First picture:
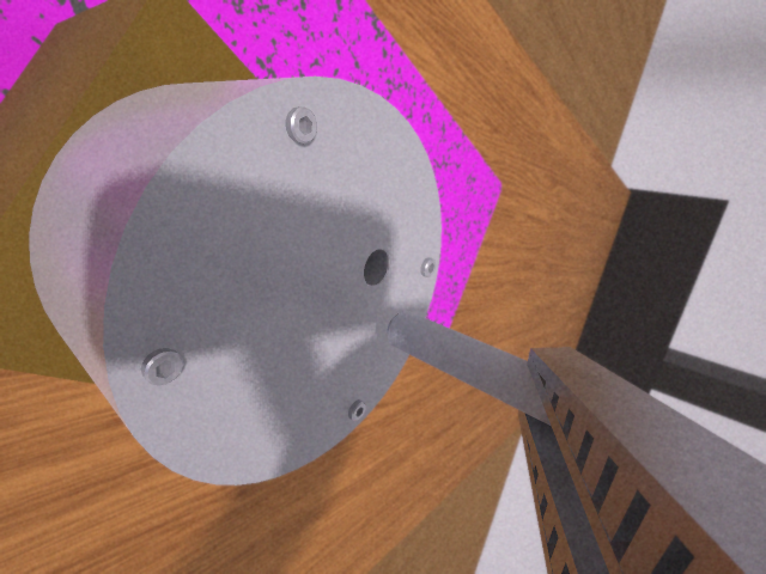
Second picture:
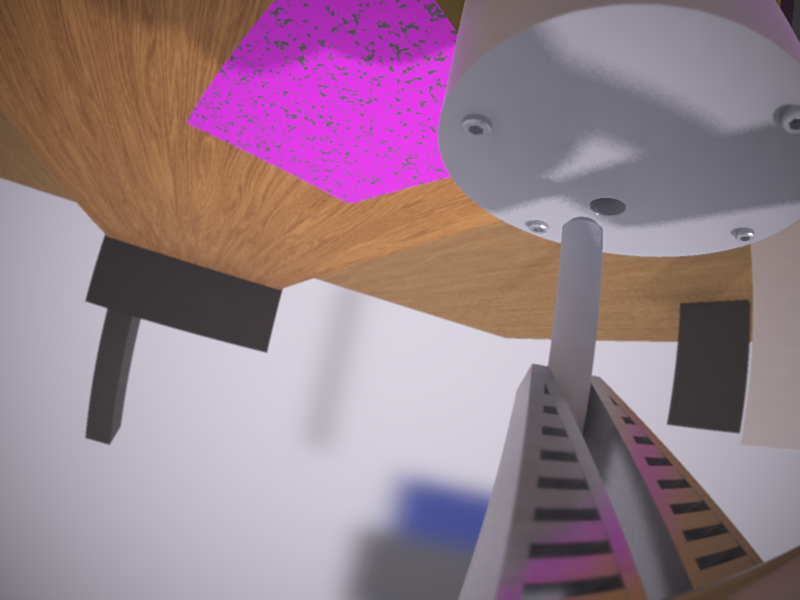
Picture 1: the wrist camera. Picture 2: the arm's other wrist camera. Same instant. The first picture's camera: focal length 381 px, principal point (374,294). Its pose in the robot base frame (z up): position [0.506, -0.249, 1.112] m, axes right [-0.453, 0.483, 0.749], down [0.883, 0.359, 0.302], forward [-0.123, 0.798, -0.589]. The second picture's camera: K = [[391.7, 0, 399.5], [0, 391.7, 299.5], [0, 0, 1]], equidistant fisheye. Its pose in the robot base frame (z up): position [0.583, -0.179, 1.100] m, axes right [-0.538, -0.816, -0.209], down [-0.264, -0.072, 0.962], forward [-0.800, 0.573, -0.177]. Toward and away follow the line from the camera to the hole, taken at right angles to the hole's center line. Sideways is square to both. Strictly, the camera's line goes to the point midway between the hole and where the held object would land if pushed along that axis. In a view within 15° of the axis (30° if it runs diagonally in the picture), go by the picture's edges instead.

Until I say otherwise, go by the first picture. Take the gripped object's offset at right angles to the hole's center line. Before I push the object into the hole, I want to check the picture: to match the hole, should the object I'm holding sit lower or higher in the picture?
higher

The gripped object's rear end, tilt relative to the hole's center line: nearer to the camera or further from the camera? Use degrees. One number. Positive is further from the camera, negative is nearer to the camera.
-1
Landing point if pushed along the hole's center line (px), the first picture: (365,312)
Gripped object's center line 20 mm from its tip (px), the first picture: (462,357)
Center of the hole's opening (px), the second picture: (607,207)
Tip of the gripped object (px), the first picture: (395,326)
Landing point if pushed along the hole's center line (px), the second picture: (584,184)
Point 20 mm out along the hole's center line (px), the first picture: (440,289)
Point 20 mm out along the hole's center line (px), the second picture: (604,279)
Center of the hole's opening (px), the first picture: (377,267)
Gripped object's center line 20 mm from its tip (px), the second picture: (577,306)
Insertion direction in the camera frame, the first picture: [-0.75, -0.30, 0.59]
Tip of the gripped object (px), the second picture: (582,222)
